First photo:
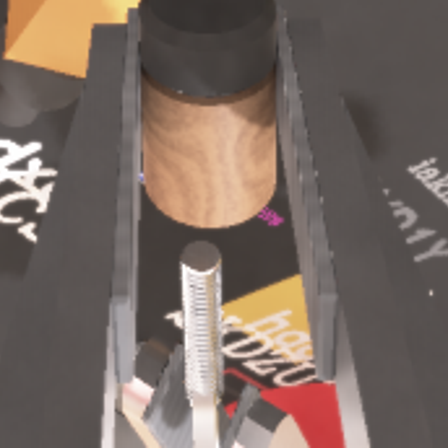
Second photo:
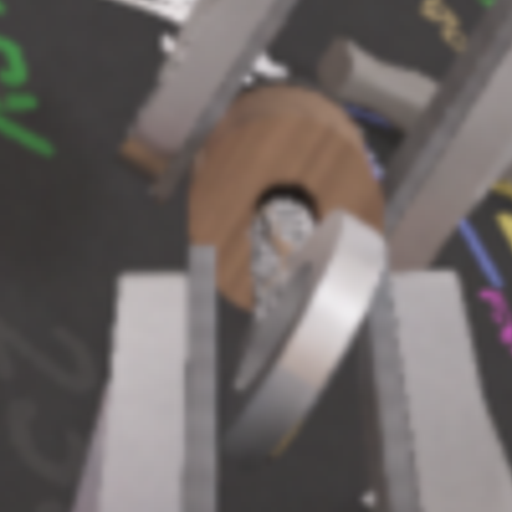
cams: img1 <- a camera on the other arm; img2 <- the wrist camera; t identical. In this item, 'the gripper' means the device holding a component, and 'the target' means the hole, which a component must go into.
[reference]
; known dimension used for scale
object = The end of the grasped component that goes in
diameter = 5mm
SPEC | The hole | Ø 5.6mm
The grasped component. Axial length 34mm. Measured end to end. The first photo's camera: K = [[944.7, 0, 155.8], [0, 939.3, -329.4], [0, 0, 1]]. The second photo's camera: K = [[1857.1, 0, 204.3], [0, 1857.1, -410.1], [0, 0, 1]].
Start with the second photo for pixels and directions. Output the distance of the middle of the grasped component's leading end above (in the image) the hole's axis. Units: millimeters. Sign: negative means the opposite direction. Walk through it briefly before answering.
Leading end at (282, 234), hole at (286, 216)
Gap along the axis ≈ 11.4 mm
Pushed straight in, it lands at (278, 201)
Its miss has a component of 14.9 px toward the top of the picture
Scale that way ≈ 12.78 px/mm
Offset = 14.9 / 12.78 = 1.2 mm
=> 1.2

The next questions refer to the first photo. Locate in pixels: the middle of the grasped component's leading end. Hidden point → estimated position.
(201, 255)

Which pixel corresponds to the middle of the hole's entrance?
(209, 174)

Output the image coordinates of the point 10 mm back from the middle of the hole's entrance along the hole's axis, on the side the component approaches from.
(210, 242)

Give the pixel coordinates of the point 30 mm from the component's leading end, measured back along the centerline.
(204, 443)

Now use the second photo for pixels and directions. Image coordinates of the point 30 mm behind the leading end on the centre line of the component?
(297, 354)

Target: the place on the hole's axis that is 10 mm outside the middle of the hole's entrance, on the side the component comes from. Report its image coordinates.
(290, 246)

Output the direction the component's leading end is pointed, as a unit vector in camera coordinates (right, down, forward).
[0.01, 0.11, 0.99]

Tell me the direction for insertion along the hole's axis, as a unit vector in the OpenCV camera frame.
[0.01, 0.11, 0.99]

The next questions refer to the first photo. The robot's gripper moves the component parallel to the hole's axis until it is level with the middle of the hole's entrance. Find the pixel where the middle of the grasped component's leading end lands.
(199, 178)

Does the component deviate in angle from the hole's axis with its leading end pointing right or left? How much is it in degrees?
0°
